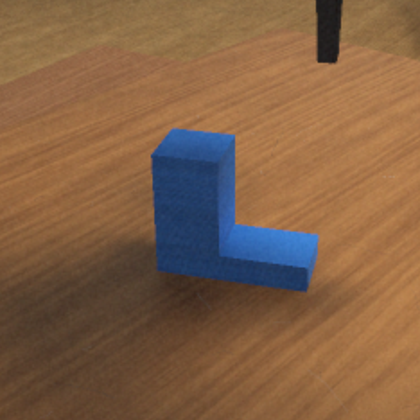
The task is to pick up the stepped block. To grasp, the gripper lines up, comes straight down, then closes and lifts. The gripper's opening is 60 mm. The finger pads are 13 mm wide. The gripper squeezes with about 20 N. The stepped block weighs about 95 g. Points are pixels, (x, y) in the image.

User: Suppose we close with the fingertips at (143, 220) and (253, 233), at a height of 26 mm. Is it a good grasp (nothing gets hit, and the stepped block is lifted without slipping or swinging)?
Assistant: Yes.
